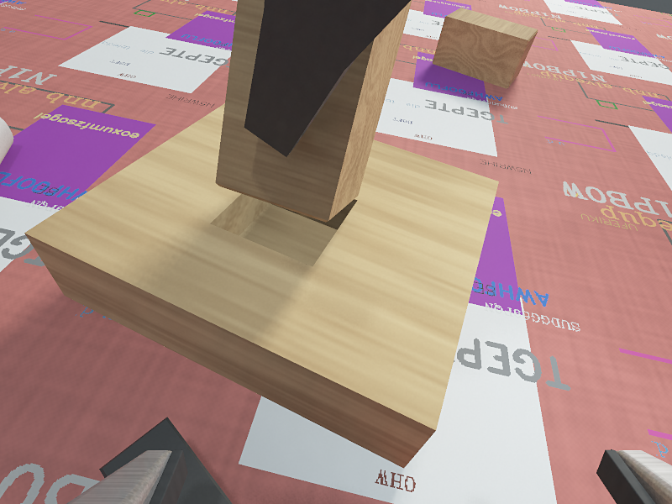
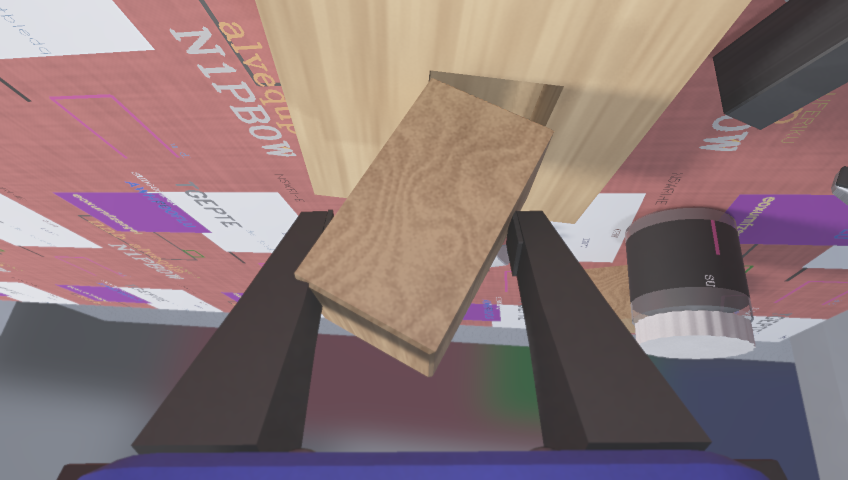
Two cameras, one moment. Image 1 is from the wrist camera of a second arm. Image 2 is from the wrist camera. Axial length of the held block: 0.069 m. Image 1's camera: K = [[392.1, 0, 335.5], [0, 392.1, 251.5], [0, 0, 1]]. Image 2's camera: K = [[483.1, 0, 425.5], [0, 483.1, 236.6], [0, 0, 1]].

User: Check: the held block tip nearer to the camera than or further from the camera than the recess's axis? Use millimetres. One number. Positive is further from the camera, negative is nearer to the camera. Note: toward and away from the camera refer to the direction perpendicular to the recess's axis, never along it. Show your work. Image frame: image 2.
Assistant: Image 2: tip at (484, 141), recess at (485, 120)
Image 1: tip at (293, 192), recess at (288, 211)
Let g be the gap along the axis, d the offset away from image 2's camera, and s the offset to the right in image 2
s ≈ 0.2 mm
In image 2 it looks 6.2 mm out along the axis: 0.79 g + 0.62 d = 6.2
In image 1 it looks 1.5 mm across the axis (right is positive): -0.94 d - 0.33 s = 1.5
Solving: g = 9.2 mm, d = -1.7 mm
Final answer: -1.7
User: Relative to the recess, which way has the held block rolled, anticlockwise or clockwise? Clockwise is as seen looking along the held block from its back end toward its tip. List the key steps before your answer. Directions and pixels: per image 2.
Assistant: Across its tip, its midline runs from (434, 118) to (537, 164)
Matched to the recess, that would run from (434, 116) to (536, 166)
So it's rolled about 3° anticlockwise
Final answer: Anticlockwise
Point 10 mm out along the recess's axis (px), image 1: (289, 189)
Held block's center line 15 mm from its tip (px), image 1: (302, 149)
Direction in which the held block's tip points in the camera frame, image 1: [-0.24, 0.89, 0.40]
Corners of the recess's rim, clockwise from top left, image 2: (429, 70), (564, 86), (529, 160), (422, 148)
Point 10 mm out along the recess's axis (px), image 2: (483, 146)
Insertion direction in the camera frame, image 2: [0.10, -0.91, 0.41]
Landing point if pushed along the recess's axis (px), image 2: (486, 117)
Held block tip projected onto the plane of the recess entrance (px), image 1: (292, 212)
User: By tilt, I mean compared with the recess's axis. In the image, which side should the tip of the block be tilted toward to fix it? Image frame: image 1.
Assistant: Right
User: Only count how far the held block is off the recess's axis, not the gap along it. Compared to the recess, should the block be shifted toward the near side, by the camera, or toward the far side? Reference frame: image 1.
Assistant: Toward the far side, 0.8 mm.
